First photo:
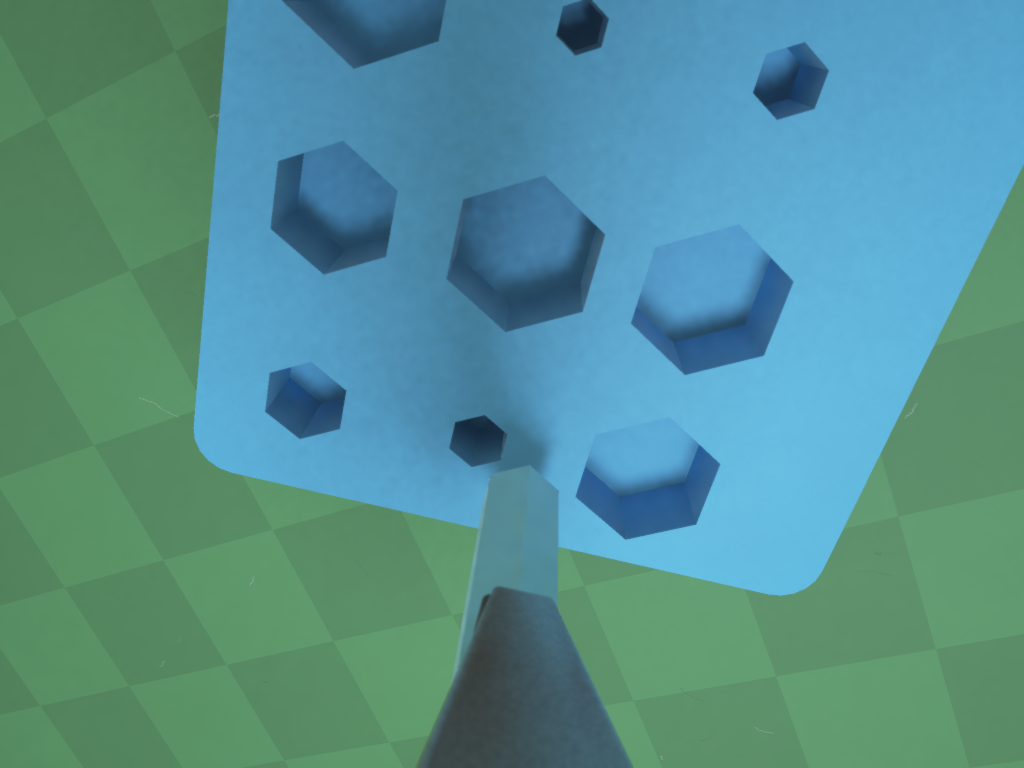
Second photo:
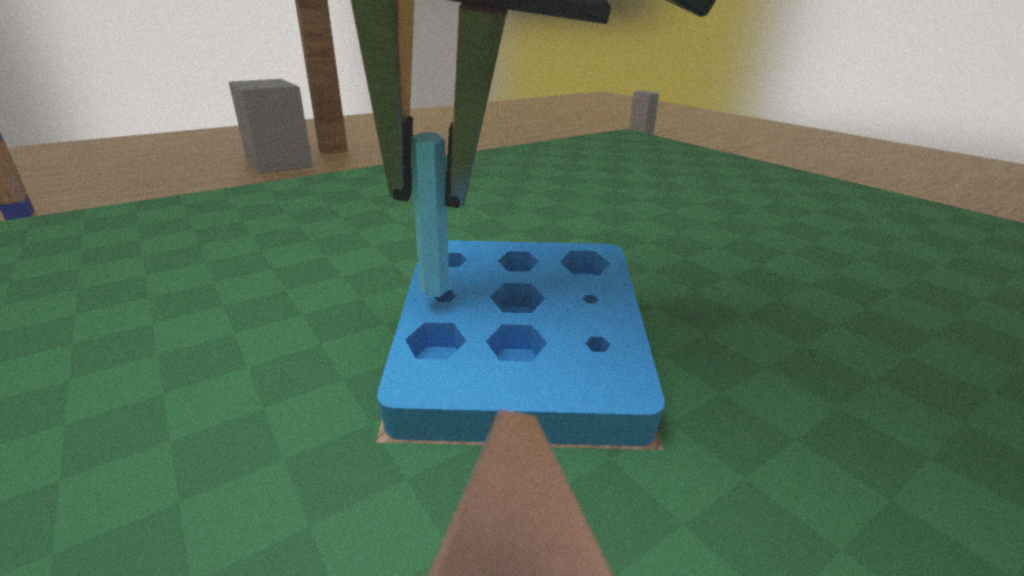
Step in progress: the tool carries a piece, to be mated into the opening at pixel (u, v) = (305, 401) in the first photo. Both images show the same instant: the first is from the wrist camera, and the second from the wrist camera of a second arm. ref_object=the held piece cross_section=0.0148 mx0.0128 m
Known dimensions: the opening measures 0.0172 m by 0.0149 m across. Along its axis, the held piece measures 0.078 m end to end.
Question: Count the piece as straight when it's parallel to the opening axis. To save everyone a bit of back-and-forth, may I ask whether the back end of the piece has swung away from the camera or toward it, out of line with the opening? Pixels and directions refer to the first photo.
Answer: Toward

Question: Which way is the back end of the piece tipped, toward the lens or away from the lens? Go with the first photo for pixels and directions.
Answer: Toward the lens

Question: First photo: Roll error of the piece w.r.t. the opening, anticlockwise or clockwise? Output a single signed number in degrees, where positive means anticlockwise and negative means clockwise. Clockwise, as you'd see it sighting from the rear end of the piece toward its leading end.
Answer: 0

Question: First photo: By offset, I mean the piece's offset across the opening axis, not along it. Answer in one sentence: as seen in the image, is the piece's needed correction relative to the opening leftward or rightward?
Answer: Its needed correction is leftward.

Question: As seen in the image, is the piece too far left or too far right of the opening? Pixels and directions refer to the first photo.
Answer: Too far right

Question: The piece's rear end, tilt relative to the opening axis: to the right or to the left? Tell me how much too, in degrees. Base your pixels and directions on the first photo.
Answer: Left, 1°
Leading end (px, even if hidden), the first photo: (520, 496)
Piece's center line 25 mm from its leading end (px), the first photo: (512, 577)
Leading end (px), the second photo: (434, 290)
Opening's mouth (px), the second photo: (452, 259)
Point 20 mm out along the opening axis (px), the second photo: (450, 229)
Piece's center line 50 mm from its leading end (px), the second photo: (430, 198)
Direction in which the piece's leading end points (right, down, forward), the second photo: [-0.05, 0.81, 0.58]
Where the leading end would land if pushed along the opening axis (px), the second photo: (436, 307)
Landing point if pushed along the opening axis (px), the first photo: (522, 466)
